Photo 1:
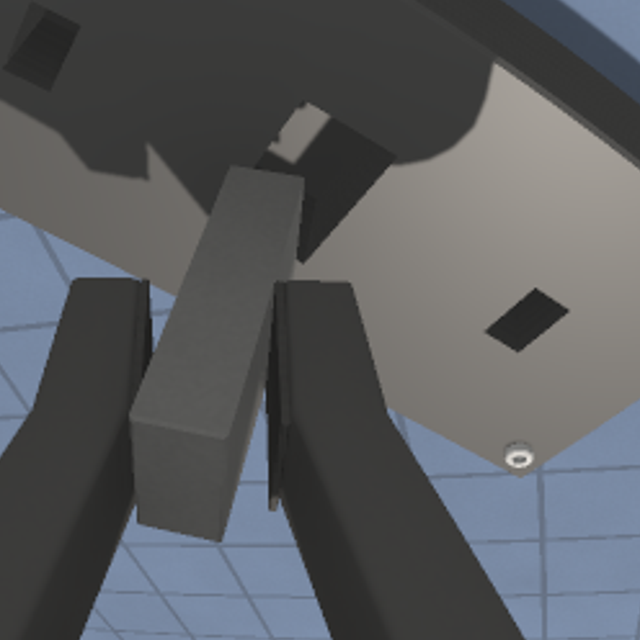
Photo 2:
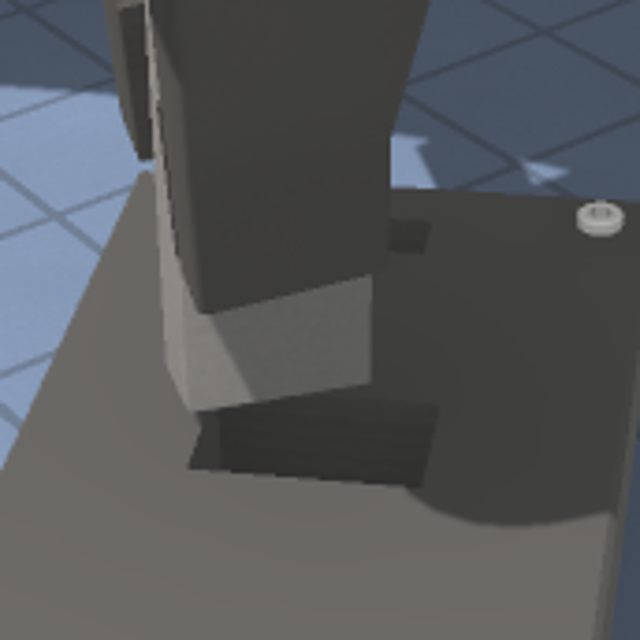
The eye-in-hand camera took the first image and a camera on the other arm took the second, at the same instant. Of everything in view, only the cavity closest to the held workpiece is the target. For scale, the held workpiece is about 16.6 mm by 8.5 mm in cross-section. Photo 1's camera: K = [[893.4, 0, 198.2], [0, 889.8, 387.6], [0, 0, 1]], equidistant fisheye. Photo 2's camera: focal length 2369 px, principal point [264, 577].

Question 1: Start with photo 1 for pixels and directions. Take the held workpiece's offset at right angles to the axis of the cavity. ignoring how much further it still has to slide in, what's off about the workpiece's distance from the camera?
it's too far
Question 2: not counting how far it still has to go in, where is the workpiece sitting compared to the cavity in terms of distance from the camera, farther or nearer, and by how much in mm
farther, 4 mm
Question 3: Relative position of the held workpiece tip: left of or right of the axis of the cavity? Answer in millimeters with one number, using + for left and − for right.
4
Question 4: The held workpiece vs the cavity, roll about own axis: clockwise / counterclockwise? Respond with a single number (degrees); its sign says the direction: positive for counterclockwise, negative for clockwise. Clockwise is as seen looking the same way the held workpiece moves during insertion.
26
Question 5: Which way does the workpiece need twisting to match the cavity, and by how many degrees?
Clockwise, 26°
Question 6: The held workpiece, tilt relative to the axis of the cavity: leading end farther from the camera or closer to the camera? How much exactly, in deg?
1° farther
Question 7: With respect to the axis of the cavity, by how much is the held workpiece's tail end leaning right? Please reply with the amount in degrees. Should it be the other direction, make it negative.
-3
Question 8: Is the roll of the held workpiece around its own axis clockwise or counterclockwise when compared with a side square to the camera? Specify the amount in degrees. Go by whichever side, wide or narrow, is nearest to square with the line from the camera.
11° counterclockwise
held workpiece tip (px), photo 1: [263, 227]
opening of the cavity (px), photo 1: [303, 187]
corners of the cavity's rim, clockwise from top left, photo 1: [303, 100], [398, 156], [303, 264], [217, 217]
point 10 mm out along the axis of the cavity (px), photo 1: [292, 240]
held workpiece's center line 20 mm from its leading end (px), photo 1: [225, 344]
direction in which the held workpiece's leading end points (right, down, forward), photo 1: [0.25, -0.72, 0.64]
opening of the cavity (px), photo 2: [315, 436]
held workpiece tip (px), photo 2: [267, 376]
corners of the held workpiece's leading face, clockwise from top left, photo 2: [166, 367], [343, 338], [370, 385], [188, 416]
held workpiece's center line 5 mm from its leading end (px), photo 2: [266, 328]
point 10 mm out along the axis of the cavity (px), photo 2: [312, 343]
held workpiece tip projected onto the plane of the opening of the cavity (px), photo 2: [269, 418]
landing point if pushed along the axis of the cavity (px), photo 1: [269, 203]
